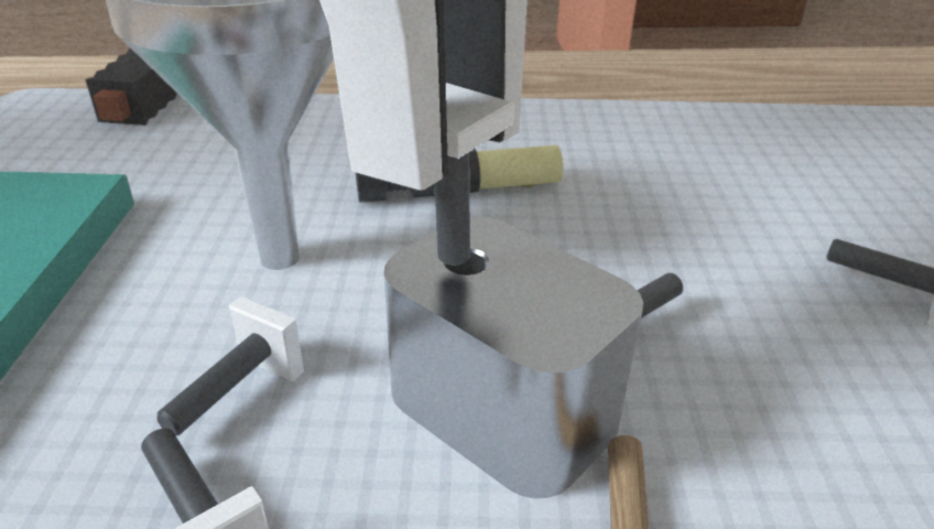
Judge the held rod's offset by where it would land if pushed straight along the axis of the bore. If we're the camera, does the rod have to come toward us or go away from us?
away from us
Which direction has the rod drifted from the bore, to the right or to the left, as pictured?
It has drifted to the left.
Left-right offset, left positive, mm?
2.6 mm
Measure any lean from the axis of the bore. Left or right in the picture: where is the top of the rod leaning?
Left
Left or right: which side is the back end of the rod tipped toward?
Left
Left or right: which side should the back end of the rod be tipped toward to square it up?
Right
